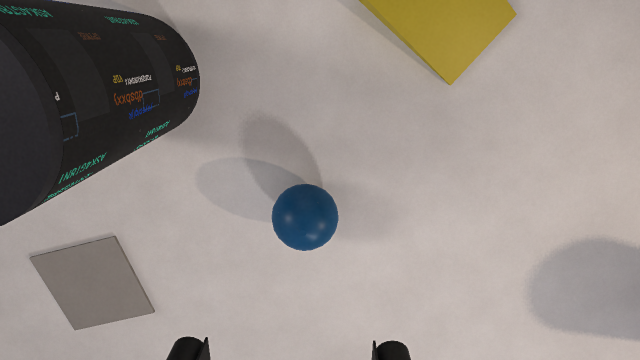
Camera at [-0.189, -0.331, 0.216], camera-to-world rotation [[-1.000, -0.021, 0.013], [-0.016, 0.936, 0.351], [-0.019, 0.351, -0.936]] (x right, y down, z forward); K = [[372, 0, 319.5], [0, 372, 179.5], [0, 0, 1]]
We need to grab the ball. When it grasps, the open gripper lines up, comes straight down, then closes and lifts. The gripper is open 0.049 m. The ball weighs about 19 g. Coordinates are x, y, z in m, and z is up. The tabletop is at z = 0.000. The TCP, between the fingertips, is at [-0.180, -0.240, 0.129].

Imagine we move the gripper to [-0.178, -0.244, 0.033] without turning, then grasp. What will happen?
It slips out of the fingers as they lift.

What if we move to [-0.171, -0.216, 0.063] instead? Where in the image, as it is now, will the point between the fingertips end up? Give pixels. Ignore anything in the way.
[286, 287]

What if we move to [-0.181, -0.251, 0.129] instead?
[292, 331]
